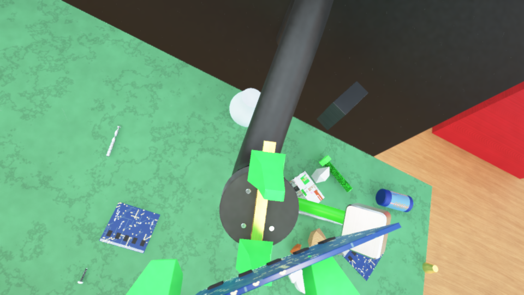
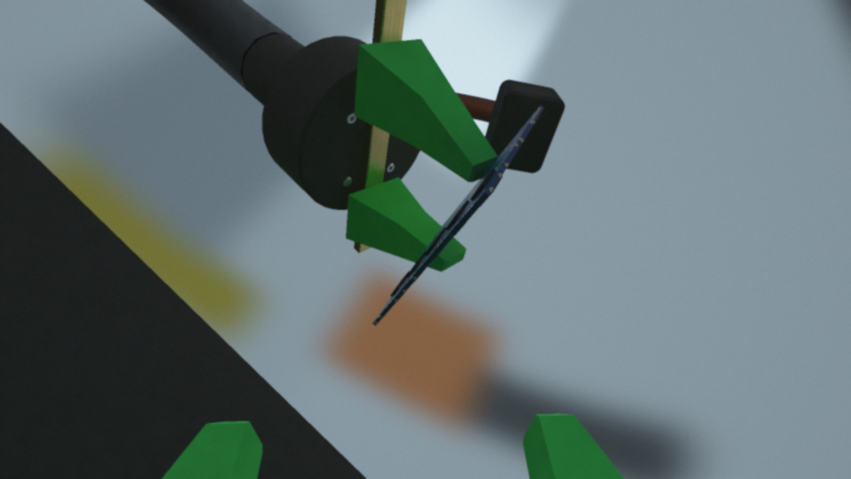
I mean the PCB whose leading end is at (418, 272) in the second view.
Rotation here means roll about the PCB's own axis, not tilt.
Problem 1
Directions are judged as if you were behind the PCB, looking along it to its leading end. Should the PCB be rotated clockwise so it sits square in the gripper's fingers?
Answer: yes
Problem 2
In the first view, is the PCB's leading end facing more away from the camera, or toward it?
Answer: away
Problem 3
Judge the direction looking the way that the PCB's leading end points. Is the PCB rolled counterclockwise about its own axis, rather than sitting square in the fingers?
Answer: yes
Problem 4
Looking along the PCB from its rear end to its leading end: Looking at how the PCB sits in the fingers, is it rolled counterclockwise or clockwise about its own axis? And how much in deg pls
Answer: 19° counterclockwise
